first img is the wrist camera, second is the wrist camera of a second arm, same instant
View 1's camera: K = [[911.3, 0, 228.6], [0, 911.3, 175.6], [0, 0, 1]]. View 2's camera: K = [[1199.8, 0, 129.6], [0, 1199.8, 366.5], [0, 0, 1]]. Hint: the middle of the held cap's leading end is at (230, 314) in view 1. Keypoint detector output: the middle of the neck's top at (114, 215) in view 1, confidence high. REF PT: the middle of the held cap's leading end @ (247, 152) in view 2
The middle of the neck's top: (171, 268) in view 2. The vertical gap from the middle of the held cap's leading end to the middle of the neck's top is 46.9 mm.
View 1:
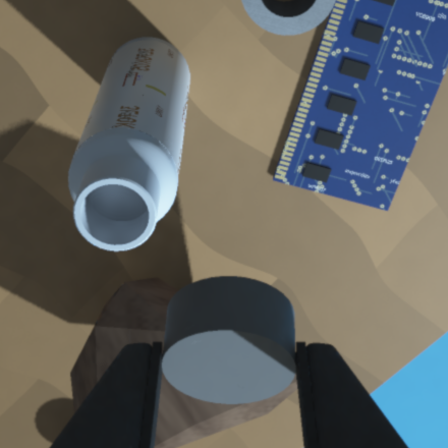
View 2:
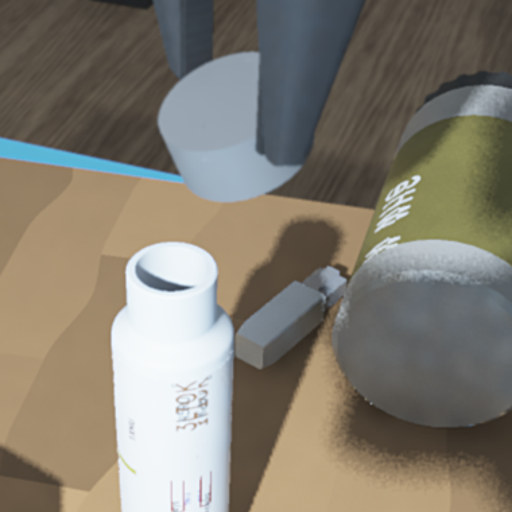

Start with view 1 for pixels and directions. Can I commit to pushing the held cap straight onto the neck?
Not yet. Swing the held cap's back end 21° to the near side, pivoting on its leading end. Shift the held cap 28.7 mm left and 5.3 mm to the far side. Then guide it straight on.
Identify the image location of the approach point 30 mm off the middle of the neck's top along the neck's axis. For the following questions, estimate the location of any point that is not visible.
(99, 277)
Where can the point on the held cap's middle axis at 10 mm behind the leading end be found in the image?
(229, 355)
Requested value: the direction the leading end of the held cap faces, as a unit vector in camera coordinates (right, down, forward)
[0.03, -0.71, 0.70]
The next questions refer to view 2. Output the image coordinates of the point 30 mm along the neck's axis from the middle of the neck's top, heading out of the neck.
(170, 157)
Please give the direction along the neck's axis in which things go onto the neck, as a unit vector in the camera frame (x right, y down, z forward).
[0.03, 0.74, 0.67]
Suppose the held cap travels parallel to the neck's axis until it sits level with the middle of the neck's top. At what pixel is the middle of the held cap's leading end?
(240, 339)
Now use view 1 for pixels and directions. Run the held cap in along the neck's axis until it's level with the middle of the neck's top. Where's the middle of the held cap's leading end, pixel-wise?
(230, 210)
